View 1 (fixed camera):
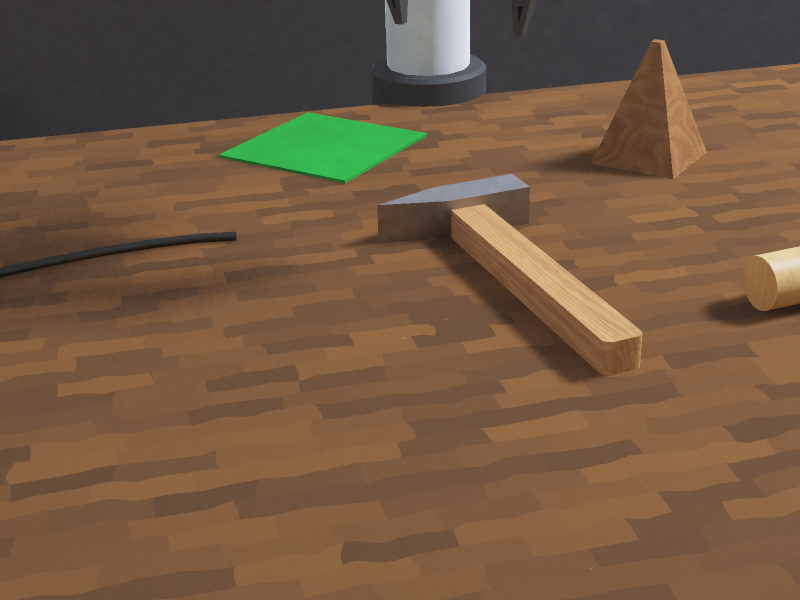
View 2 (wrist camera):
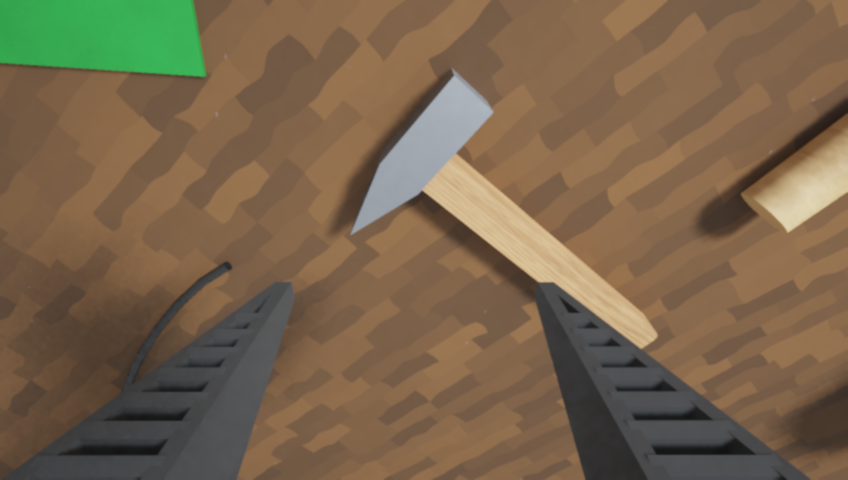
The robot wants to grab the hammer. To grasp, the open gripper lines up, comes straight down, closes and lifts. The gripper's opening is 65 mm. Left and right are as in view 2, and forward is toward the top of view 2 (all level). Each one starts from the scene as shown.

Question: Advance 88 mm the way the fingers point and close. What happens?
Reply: The fingers miss it, and close on air.

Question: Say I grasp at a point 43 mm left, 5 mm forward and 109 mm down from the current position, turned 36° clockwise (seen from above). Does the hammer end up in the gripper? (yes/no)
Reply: no

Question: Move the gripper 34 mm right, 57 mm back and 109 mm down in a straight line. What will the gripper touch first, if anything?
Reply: The hammer

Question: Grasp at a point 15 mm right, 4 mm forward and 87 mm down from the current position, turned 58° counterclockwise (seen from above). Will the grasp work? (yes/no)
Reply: no

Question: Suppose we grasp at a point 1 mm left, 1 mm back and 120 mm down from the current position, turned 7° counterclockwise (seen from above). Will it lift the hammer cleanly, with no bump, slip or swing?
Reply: No
